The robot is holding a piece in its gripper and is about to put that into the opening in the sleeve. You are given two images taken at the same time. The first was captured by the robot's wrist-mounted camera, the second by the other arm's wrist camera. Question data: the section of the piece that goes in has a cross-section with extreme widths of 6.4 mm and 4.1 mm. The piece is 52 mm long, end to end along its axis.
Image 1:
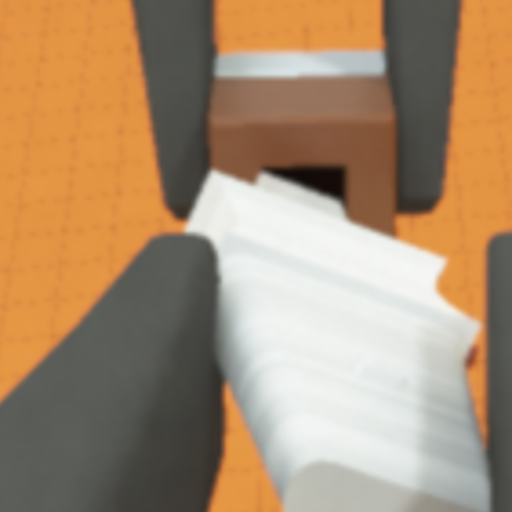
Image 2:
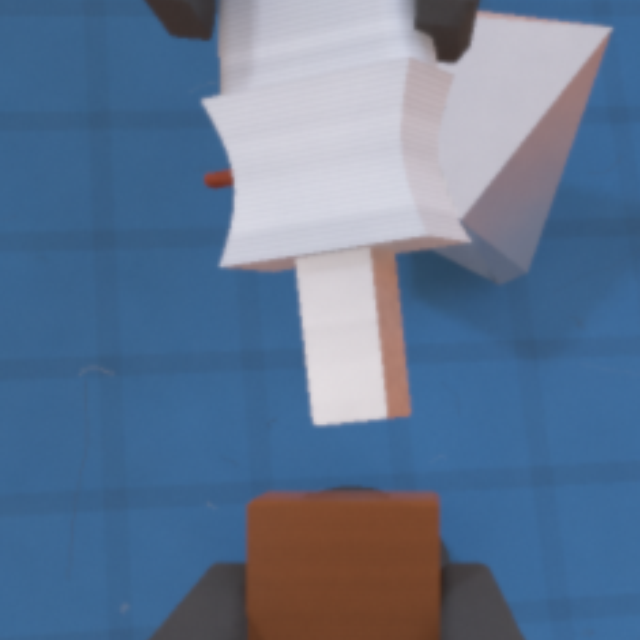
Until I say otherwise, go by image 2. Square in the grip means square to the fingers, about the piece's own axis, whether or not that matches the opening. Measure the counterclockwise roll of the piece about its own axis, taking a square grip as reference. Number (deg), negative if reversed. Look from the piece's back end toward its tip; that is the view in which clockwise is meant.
-25.2
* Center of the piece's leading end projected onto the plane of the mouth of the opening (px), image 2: (362,495)
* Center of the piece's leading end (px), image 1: (289,210)
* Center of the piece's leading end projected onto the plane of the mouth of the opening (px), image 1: (289,188)
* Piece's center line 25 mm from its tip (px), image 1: (330,329)

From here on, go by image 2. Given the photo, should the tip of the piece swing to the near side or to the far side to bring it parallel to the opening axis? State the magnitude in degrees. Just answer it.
0.8° to the far side
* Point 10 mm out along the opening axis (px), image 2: (347,367)
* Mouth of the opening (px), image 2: (347,495)
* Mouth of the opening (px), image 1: (304,192)
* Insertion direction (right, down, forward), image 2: [0.00, 1.00, 0.09]
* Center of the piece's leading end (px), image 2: (362,420)
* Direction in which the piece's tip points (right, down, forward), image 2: [0.10, 0.99, 0.08]

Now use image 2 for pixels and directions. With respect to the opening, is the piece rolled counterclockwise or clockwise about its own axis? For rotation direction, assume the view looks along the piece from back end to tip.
Clockwise

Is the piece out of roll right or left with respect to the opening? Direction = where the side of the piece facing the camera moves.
Left
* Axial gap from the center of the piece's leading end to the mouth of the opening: 0.006 m
